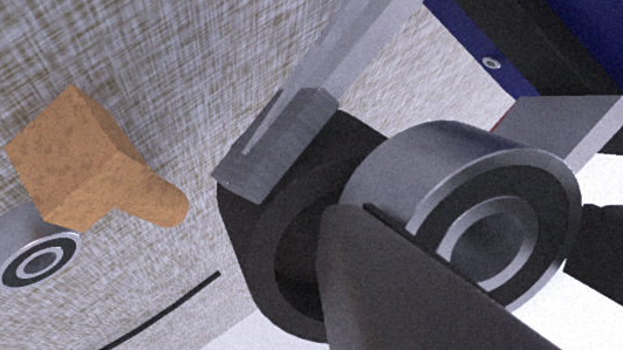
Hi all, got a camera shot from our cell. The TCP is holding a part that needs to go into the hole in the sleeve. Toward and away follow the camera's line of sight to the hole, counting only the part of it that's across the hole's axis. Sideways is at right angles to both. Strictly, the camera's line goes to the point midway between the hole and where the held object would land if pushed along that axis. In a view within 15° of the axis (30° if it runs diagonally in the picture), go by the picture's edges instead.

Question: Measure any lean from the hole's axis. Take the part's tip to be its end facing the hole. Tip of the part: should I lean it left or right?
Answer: Right.

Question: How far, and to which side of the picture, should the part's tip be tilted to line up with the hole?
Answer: 7° to the right

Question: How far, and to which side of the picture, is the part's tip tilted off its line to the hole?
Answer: 7° to the left

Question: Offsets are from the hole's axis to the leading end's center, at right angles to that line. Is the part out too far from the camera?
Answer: No

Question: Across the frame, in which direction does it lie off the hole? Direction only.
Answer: right
